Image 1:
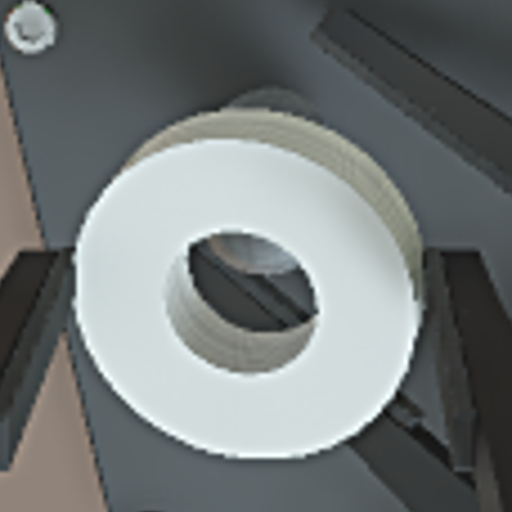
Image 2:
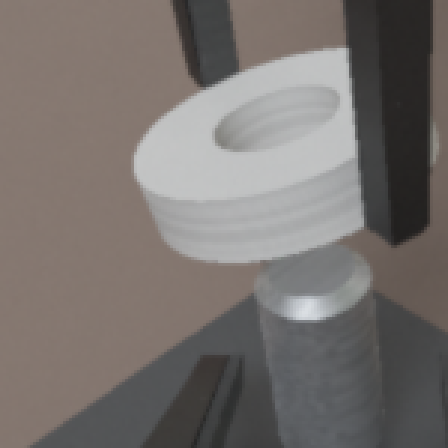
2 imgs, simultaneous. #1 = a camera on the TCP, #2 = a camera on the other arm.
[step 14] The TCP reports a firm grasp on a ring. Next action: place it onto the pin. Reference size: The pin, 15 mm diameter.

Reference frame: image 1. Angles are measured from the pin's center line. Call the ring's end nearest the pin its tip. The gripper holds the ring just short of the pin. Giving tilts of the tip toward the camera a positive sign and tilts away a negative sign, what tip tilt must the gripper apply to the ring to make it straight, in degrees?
-7°
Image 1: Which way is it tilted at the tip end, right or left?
right
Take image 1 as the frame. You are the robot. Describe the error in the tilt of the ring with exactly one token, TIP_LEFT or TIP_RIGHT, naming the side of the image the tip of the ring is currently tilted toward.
TIP_RIGHT
